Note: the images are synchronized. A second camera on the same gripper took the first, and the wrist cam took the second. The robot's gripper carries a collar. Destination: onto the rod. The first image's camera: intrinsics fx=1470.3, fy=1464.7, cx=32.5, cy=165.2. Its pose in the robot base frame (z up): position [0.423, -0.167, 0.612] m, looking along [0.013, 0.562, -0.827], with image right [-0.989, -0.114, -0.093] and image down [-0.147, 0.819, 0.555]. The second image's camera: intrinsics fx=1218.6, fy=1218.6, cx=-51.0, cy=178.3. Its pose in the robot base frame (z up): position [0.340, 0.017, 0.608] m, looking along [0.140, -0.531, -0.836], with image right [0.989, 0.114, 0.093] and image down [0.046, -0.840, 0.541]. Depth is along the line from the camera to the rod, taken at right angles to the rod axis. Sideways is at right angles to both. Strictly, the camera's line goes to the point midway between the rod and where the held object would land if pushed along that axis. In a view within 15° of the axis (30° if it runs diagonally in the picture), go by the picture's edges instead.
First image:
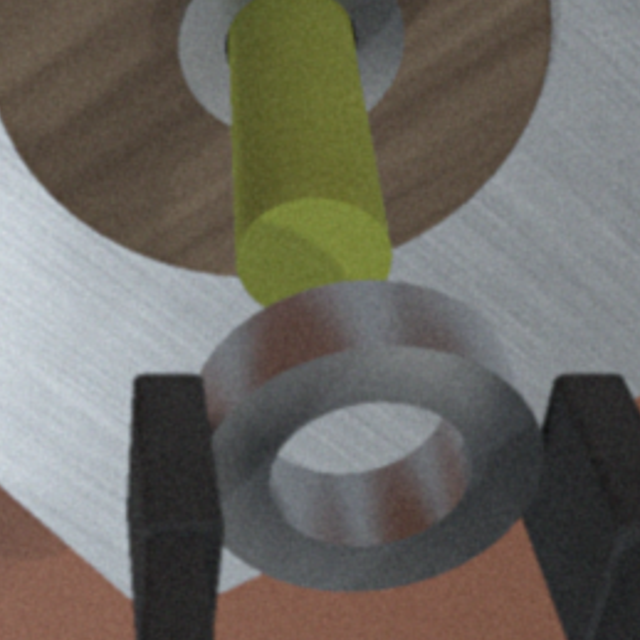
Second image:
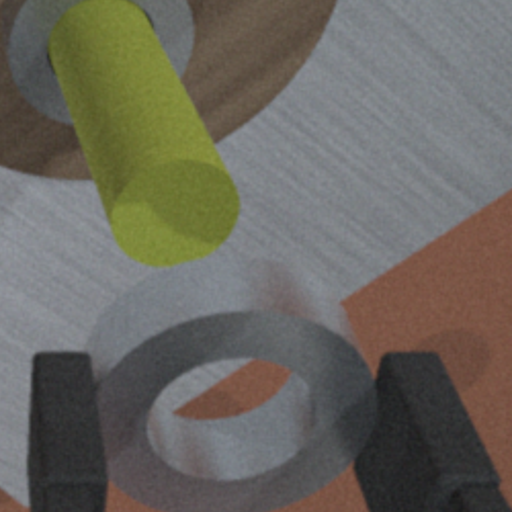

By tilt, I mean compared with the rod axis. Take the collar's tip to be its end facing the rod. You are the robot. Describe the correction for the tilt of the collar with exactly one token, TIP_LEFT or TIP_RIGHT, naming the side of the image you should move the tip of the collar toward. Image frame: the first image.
TIP_RIGHT
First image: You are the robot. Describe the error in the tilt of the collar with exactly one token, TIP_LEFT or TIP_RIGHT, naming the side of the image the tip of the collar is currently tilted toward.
TIP_LEFT
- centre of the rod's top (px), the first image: (313, 261)
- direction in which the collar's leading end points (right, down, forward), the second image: [0.00, -0.55, 0.83]
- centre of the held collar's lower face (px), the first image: (351, 405)
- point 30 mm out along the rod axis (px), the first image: (333, 451)
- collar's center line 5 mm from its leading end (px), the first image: (360, 442)
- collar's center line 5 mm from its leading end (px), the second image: (223, 392)
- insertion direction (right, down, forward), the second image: [-0.09, -0.54, 0.84]
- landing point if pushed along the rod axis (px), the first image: (331, 244)
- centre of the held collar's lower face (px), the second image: (215, 362)
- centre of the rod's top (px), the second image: (175, 215)
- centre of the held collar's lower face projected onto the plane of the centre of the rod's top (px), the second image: (161, 231)
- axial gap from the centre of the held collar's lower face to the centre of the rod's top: 26.2 mm
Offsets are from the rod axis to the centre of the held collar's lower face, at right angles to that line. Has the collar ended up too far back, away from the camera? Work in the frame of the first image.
No
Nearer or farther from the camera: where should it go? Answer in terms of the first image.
farther
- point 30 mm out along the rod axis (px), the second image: (242, 367)
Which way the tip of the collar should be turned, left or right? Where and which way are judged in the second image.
It should be turned to the left.
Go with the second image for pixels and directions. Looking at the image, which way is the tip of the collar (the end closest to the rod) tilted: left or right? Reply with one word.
right
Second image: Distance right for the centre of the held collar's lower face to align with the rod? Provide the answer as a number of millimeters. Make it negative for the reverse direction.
2.6
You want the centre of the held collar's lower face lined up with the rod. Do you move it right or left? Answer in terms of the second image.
right
